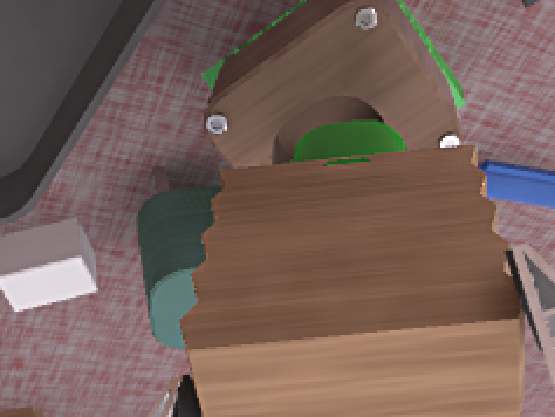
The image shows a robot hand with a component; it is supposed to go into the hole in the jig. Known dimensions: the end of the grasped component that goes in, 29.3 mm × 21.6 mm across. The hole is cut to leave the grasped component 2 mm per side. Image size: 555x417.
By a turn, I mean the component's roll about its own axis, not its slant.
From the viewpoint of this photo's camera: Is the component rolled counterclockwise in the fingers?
no
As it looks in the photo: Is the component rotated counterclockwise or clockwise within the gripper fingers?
clockwise
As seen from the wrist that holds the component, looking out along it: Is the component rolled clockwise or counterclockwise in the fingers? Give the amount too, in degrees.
clockwise, 18 degrees
